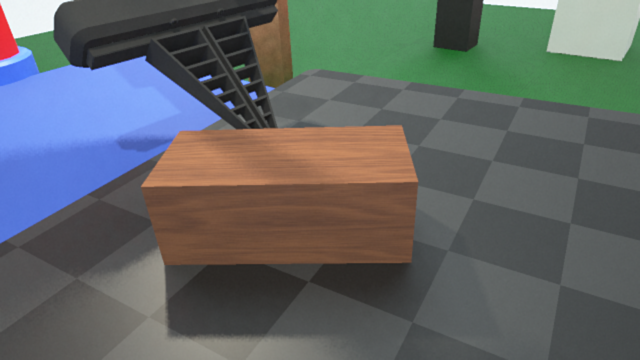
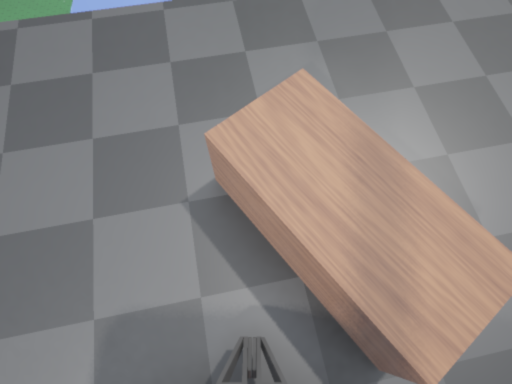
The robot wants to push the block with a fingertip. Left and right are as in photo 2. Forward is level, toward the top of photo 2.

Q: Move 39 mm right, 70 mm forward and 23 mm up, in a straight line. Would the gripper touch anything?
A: Yes.

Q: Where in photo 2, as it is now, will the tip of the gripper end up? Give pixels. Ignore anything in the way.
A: (348, 157)

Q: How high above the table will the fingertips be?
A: 37 mm

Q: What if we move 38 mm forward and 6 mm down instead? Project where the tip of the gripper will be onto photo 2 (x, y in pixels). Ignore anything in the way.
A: (252, 248)

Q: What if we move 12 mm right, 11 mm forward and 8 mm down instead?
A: (280, 312)

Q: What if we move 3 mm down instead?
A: (252, 340)

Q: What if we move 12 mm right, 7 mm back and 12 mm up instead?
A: (287, 364)
